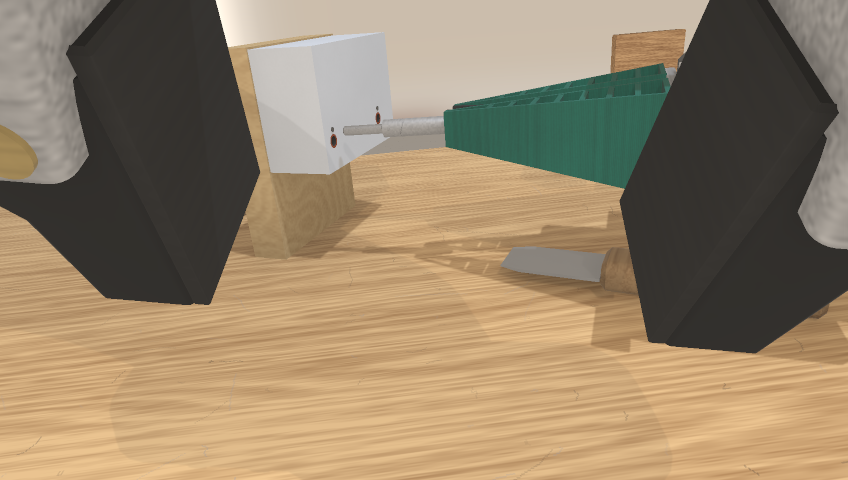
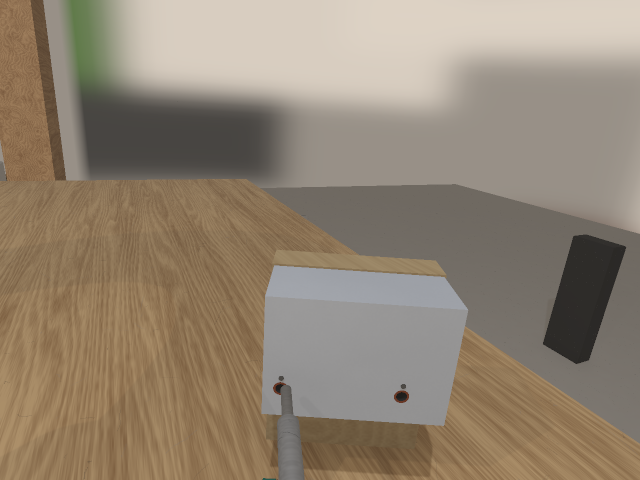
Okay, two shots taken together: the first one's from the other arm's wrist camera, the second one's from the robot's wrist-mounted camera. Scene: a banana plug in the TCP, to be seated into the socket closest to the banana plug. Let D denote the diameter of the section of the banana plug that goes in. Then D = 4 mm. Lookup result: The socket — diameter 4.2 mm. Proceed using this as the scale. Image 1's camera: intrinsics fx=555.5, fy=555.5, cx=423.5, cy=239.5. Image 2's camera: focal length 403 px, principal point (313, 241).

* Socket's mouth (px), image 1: (333, 140)
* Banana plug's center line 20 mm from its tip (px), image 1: (389, 128)
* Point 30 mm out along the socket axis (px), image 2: (271, 451)
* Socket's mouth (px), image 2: (280, 388)
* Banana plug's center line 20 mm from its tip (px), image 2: (288, 427)
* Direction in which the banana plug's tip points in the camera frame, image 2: [-0.11, -0.29, 0.95]

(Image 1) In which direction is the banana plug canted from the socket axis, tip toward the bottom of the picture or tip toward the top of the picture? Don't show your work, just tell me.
Down
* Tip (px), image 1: (344, 131)
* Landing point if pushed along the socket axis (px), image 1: (334, 131)
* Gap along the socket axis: 0.44 cm

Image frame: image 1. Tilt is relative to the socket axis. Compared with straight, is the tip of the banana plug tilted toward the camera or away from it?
The tip is tilted 6° toward the camera.

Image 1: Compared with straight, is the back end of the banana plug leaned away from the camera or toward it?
Away from the camera
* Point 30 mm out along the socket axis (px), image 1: (398, 141)
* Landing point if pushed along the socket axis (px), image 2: (286, 380)
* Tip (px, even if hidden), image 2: (285, 388)
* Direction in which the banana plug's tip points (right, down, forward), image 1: [-0.97, 0.01, 0.24]

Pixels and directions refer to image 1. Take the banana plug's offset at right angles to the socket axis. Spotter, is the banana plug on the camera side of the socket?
No

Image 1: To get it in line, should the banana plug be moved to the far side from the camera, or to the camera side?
To the camera side, 1.3 mm.

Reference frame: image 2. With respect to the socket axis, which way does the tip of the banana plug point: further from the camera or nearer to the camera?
Further
